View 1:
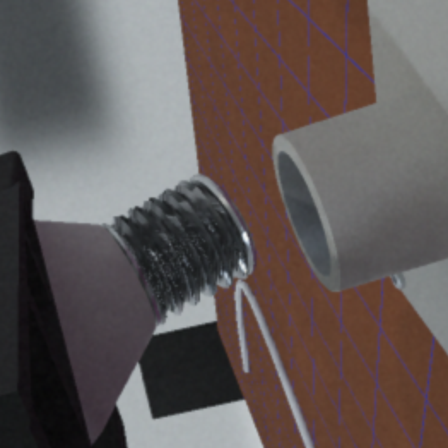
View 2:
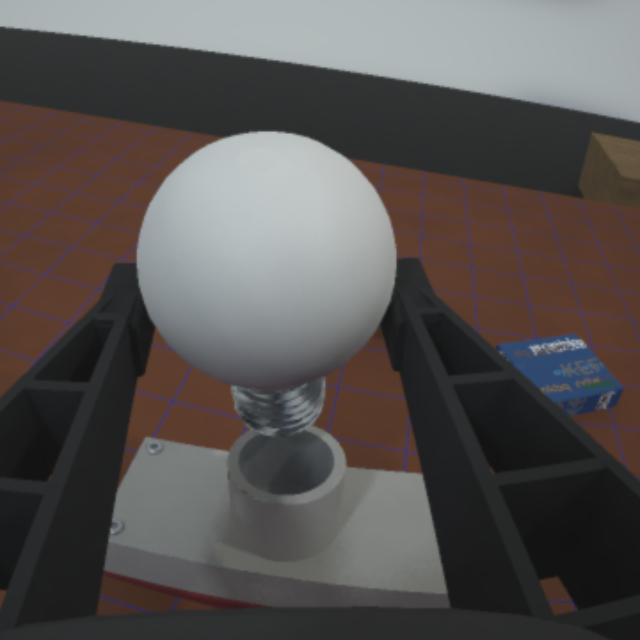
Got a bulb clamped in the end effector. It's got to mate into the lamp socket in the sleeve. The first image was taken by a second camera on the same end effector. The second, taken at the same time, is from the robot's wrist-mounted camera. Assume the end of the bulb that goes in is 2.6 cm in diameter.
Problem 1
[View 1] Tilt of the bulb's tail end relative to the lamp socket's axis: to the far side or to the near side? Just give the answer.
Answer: near side
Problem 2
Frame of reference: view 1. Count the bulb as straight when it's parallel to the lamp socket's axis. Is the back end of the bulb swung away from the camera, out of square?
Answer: No
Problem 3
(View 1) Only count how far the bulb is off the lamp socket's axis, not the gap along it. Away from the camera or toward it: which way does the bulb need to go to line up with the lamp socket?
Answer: toward
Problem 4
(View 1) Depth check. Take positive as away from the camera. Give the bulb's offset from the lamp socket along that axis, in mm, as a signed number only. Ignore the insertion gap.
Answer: +9.1
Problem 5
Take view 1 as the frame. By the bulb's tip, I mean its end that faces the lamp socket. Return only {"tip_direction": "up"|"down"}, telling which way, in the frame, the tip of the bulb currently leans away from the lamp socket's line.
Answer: {"tip_direction": "up"}
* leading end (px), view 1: [224, 222]
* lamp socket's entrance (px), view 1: [302, 213]
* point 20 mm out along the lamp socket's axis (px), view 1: [210, 242]
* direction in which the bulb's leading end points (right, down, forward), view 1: [0.88, -0.45, 0.16]
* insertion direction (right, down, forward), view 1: [0.94, -0.31, -0.10]
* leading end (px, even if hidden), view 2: [279, 401]
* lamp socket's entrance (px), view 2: [286, 460]
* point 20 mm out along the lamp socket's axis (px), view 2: [286, 410]
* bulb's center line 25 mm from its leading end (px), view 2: [274, 351]
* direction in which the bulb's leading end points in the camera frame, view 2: [0.06, 0.79, 0.61]
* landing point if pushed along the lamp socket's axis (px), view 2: [279, 437]
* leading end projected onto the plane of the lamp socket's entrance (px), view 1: [289, 201]
